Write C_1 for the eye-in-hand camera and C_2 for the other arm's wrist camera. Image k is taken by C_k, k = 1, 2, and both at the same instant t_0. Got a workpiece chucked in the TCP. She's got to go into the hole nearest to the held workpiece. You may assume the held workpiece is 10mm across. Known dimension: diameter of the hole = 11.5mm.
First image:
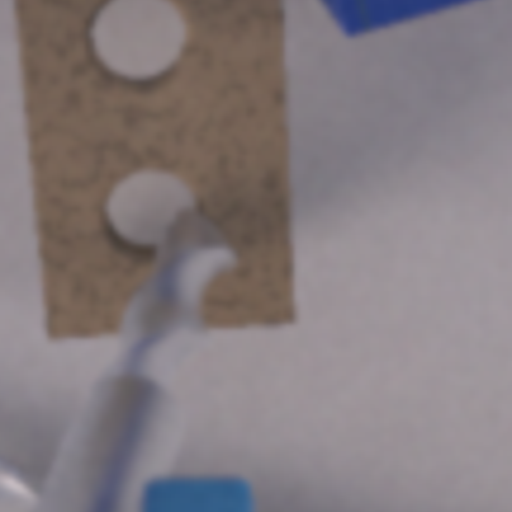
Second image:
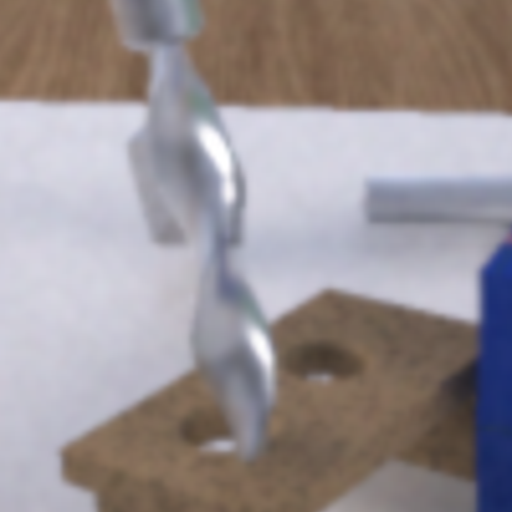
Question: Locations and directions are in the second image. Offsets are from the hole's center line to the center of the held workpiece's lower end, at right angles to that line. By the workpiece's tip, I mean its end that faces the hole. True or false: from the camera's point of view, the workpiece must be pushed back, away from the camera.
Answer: True
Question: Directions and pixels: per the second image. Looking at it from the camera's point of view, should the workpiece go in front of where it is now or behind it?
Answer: behind
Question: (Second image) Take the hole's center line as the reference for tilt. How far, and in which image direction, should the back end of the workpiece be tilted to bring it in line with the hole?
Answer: 8° to the right
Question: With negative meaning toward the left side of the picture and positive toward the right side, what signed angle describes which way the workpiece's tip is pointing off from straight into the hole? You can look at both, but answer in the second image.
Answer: +8°
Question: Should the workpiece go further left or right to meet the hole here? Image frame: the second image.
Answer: left
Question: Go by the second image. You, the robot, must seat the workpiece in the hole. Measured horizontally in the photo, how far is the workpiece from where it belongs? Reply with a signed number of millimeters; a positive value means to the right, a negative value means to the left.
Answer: +2.9 mm
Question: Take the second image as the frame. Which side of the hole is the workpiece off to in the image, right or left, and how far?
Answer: Right, 2.9 mm
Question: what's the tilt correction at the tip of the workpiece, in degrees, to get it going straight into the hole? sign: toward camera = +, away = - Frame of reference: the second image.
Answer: -5°
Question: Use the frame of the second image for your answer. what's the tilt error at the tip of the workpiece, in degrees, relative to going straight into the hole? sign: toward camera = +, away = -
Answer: +5°
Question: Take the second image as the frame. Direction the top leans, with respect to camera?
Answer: Away from the camera.
